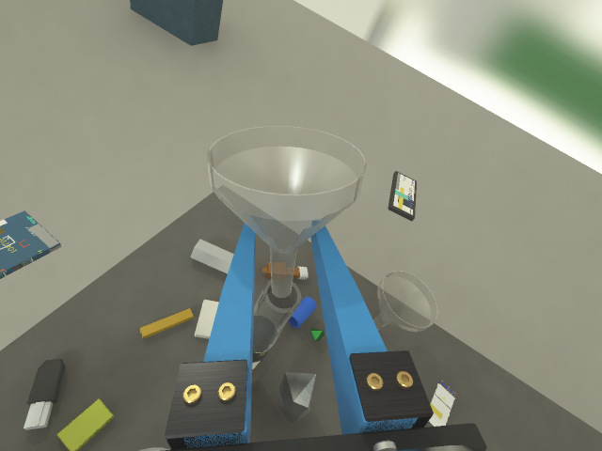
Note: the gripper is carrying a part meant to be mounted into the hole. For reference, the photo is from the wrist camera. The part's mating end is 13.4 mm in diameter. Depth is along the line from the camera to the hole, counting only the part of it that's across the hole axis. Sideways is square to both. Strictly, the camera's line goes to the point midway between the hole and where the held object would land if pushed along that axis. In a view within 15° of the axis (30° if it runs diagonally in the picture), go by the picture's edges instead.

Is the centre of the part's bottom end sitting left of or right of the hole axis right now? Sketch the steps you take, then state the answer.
Tip at (281, 290), hole at (282, 294)
Gap along the axis ≈ 2.9 mm
Pushed straight in, it lands at (280, 292)
Its miss has a component of 3.1 px left
Scale that way ≈ 1.81 px/mm
Offset = 3.1 / 1.81 = 1.7 mm
Answer: left
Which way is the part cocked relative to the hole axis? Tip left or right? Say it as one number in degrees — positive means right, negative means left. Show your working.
Tip at (281, 290)
50 mm back along its center line: (285, 216)
If it were straight, that would be at (314, 235)
The difference has a component of 35.0 px left
At about 2.24 px/mm, that's 35.0 / 2.24 = 15.6 mm
Its upper end leans asin(15.6 / 50) = 18° that way, so its tip points right
Answer: 18
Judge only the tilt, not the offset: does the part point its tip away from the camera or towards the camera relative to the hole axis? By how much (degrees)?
4° towards
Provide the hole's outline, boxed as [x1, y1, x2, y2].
[267, 280, 297, 308]
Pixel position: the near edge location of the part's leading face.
(277, 297)
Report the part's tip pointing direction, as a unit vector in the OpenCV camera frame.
[-0.07, 0.81, 0.59]
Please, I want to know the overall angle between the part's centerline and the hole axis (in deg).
19
